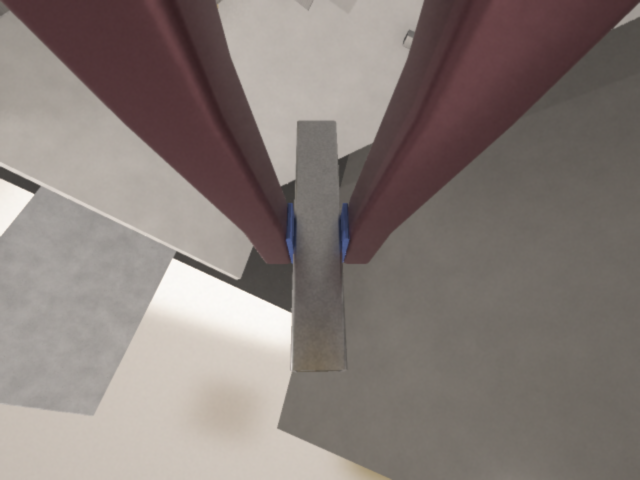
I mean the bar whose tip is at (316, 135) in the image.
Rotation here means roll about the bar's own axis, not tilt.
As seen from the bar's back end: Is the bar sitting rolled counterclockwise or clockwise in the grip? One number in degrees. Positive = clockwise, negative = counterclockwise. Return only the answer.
0
